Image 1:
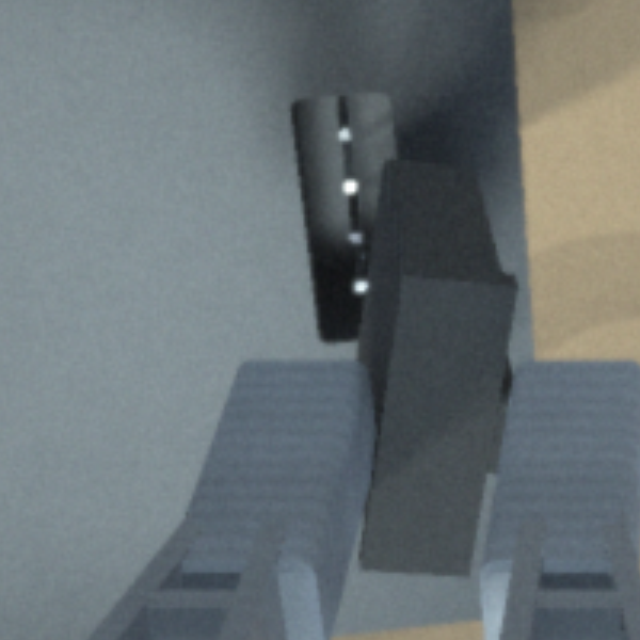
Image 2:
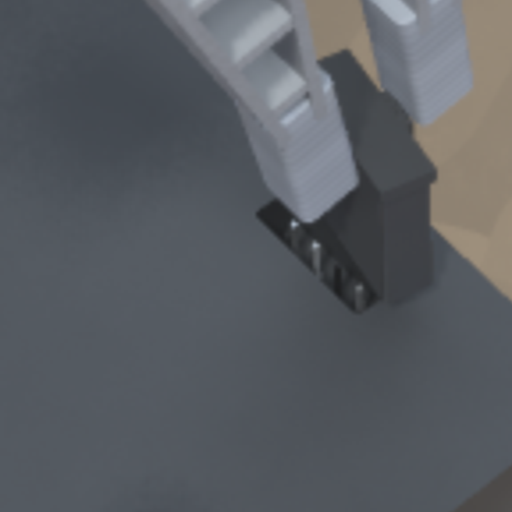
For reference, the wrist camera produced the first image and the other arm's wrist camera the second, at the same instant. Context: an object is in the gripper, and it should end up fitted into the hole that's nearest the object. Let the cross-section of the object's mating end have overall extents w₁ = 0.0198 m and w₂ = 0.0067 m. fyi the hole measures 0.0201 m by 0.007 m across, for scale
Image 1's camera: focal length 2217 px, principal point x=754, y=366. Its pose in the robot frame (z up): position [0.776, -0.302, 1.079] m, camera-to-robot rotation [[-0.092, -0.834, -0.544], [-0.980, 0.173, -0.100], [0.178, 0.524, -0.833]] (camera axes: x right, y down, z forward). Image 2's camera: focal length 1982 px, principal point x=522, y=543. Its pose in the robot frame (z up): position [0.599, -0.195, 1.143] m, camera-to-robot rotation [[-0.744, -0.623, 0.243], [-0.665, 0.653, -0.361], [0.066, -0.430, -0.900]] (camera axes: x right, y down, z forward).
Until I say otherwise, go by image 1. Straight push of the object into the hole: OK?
No. Tilt the object's back end 5° further from the camera, pivoting on its leading end. Roll it 13° anticlockwise, as seen from its back end. Move the object 4 mm to the left and 4 mm nearer to the camera. Then guide it straight in.

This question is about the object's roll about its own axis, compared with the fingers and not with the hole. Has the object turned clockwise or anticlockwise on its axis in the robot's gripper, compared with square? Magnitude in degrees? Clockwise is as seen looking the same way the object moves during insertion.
Clockwise, 12°
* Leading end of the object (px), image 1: x=412, y=288
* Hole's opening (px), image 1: x=353, y=222
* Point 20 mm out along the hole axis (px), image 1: x=361, y=366
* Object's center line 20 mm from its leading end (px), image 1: x=434, y=417
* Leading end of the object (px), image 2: x=370, y=241
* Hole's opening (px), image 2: x=326, y=249
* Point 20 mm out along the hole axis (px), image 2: x=322, y=152
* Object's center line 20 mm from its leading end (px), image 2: x=364, y=131
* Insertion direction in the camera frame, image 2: [-0.07, 0.43, 0.90]
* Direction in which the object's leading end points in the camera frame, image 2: [-0.03, 0.50, 0.86]
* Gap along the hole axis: 3 mm
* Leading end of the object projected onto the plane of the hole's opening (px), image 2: x=371, y=254
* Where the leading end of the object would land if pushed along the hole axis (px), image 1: x=410, y=268
